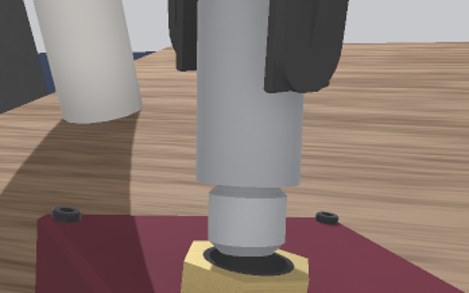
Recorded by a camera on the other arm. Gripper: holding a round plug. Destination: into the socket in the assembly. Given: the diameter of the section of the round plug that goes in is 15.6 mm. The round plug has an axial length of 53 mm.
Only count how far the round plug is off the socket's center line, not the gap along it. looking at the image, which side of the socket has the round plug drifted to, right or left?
left
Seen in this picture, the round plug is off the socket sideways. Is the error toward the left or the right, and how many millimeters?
Toward the left, 1 mm
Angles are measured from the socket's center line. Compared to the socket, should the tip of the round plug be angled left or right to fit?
Left.
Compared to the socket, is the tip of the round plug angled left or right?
Right.
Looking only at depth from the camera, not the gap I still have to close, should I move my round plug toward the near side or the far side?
Toward the near side.
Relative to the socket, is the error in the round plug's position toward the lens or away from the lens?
Away from the lens
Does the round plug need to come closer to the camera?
Yes.
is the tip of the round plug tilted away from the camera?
no
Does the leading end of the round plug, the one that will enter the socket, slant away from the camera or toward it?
toward
